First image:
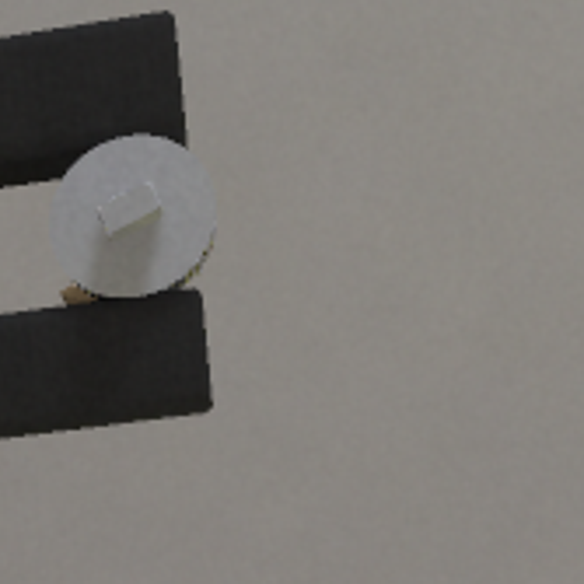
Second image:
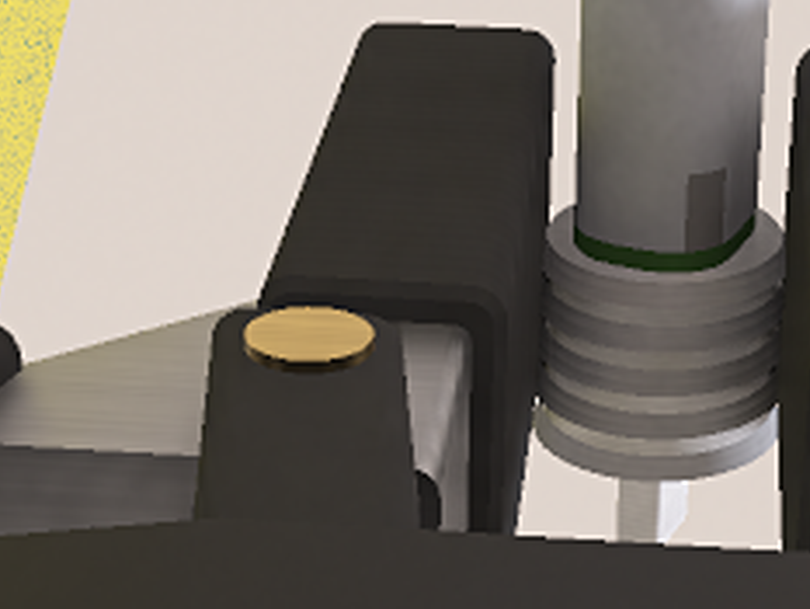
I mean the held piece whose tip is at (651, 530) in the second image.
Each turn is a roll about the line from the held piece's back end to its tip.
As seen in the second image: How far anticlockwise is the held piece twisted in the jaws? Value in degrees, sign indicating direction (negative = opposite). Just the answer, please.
-19

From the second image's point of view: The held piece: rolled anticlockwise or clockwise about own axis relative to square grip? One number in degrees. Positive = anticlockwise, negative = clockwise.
-19
